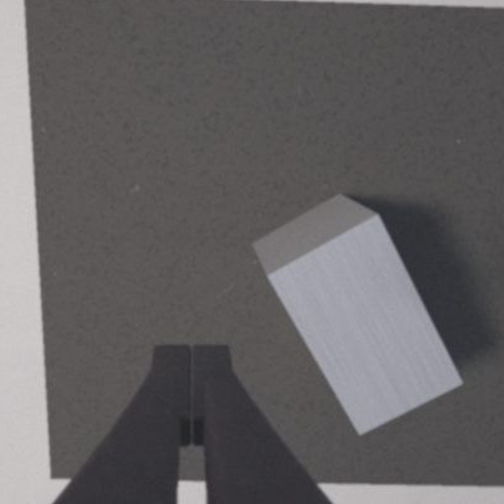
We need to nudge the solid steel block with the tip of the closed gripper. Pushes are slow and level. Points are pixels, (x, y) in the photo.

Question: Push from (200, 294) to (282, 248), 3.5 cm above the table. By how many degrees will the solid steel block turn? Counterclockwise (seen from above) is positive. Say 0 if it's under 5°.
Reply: -20
